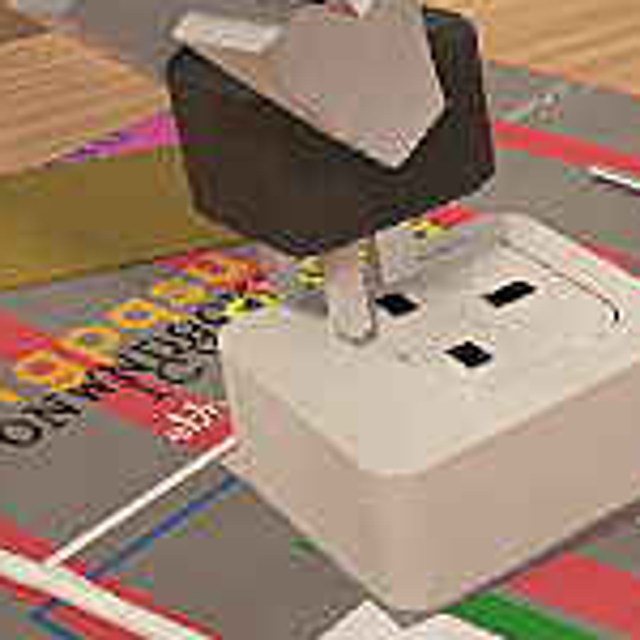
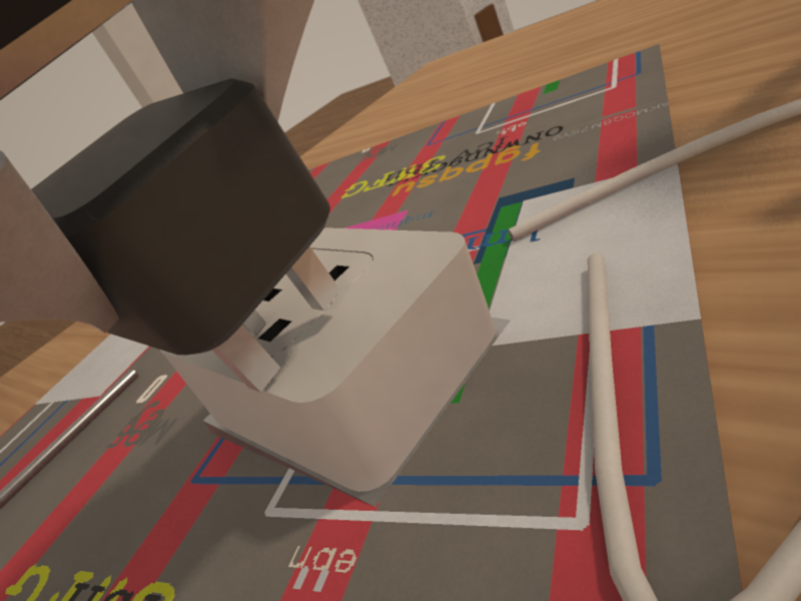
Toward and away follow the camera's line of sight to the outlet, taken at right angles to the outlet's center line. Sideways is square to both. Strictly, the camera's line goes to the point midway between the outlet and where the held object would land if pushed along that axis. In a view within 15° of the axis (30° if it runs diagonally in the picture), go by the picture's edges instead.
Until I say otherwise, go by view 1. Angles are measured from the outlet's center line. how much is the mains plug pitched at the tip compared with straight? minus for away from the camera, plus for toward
+7°

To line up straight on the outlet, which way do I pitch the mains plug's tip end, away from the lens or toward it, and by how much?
Away from the lens, 7°

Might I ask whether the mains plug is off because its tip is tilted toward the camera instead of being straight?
Yes

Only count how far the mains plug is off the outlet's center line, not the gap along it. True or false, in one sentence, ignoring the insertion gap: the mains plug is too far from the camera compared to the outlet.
True, it is too far from the camera.

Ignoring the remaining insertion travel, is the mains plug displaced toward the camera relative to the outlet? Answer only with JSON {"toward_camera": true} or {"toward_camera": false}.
{"toward_camera": false}

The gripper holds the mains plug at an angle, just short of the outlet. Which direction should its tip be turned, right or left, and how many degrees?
Left, 4 degrees

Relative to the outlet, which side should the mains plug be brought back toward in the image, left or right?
Right
